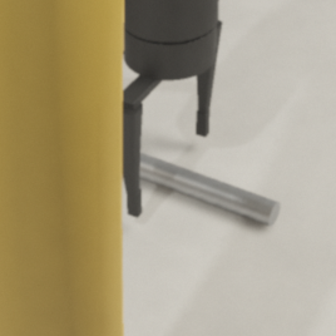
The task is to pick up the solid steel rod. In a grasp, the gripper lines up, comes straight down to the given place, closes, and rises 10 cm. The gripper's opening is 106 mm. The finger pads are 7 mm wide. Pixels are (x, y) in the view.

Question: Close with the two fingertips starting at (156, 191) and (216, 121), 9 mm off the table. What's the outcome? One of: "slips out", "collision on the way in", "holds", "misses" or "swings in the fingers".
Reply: holds
